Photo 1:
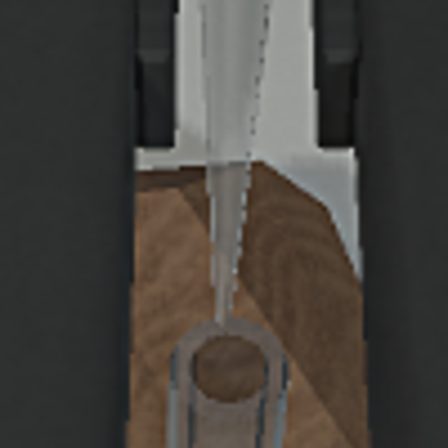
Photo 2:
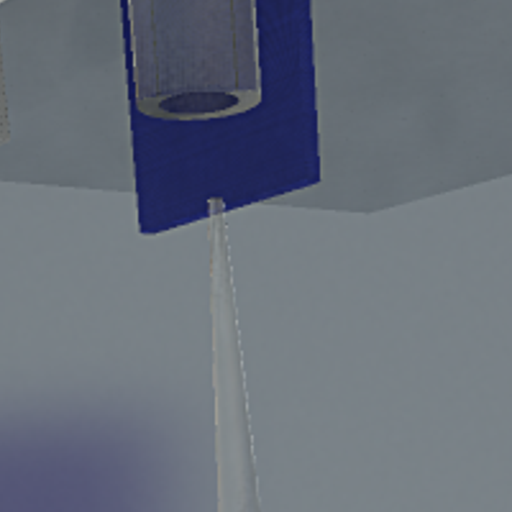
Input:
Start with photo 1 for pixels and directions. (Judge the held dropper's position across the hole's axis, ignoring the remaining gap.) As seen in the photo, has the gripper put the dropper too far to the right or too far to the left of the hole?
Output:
It has put it too far to the left.

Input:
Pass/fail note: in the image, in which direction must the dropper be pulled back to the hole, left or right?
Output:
Right

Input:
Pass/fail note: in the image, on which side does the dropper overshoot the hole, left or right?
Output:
Left
